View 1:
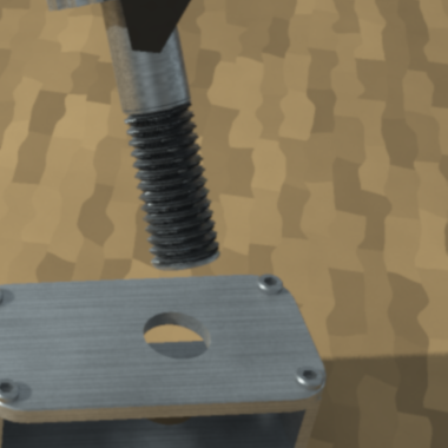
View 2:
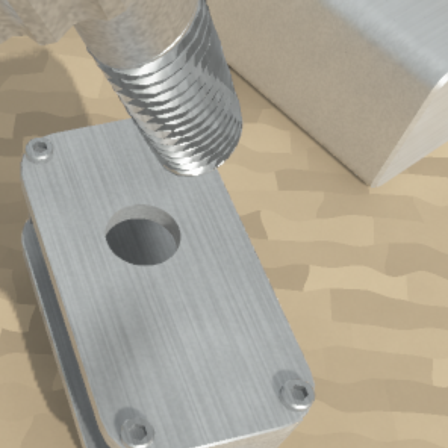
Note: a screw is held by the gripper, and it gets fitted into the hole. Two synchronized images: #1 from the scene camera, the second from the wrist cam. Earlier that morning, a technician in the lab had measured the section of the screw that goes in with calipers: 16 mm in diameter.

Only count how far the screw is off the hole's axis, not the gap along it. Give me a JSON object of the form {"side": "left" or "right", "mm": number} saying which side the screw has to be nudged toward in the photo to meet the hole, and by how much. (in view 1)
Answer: {"side": "right", "mm": 1.0}

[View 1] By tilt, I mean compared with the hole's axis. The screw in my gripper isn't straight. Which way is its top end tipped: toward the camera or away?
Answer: Away from the camera.

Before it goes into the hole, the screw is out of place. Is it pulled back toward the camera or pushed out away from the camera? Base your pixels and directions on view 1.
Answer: Pulled back

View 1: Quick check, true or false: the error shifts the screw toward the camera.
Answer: True

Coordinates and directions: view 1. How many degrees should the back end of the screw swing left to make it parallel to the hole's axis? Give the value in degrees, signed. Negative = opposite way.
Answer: -20
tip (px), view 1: (186, 261)
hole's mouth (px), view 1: (176, 335)
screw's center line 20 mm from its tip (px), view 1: (170, 177)
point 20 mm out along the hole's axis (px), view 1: (188, 275)
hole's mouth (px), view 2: (142, 234)
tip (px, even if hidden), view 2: (197, 134)
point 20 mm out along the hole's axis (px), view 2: (159, 165)
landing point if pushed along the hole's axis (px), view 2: (167, 240)
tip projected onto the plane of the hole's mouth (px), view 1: (170, 348)

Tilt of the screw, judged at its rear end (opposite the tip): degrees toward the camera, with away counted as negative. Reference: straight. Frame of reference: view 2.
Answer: 26°
